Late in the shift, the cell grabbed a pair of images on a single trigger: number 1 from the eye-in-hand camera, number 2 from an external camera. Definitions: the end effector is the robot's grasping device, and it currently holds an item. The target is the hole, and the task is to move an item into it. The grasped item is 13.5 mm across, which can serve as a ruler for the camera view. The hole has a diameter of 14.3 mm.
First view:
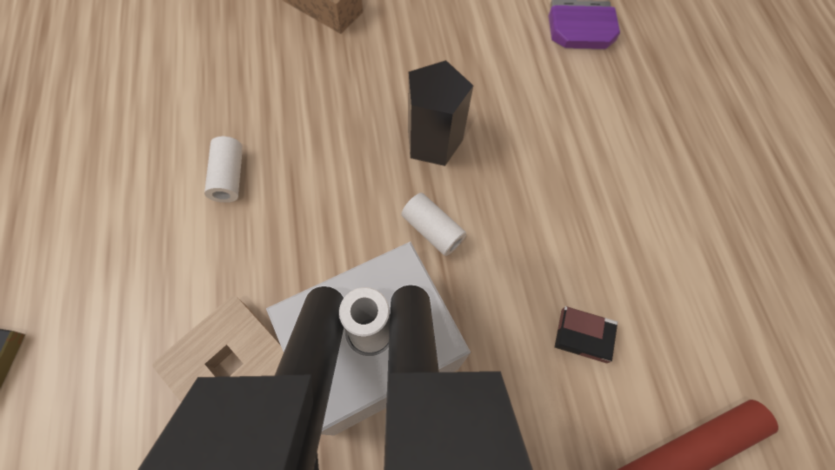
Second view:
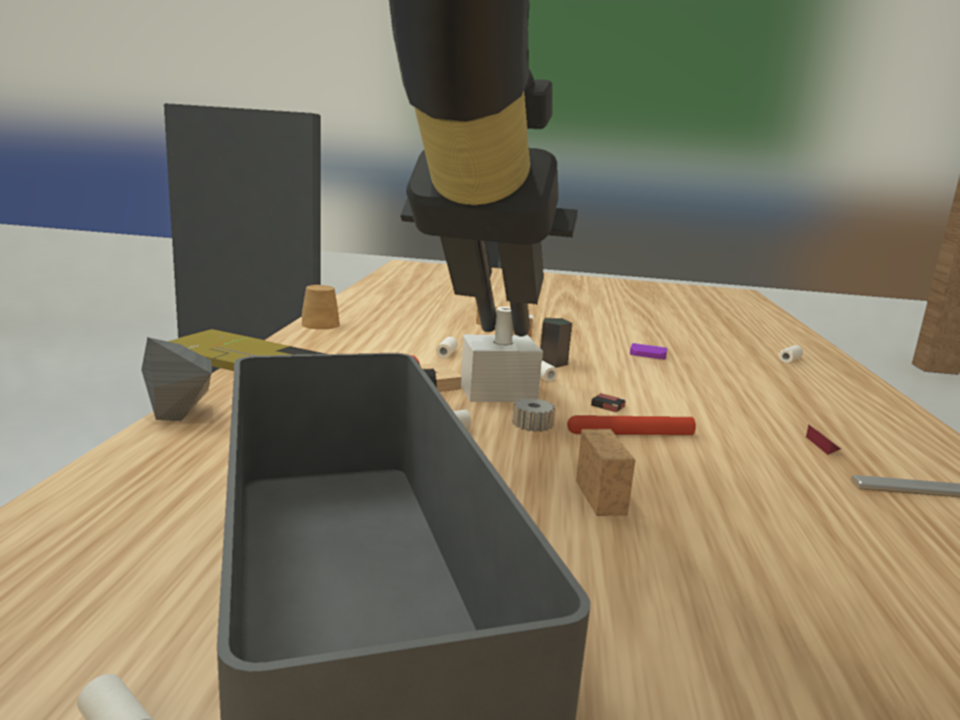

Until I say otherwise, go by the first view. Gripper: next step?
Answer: It's lined up and straight, so guide it straight in.
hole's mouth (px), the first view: x=370, y=330
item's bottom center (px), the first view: x=370, y=330
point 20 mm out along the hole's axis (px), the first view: x=365, y=316
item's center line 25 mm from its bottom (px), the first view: x=364, y=311
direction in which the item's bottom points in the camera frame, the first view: [-0.03, 0.39, 0.92]
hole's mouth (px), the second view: x=503, y=342
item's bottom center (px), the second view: x=503, y=342
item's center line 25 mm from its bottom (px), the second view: x=505, y=310
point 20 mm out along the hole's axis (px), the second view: x=505, y=316
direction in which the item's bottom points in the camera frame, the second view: [-0.07, 0.95, 0.29]
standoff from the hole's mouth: 0 mm
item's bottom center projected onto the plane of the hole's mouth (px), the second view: x=503, y=342
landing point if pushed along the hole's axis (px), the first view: x=370, y=331
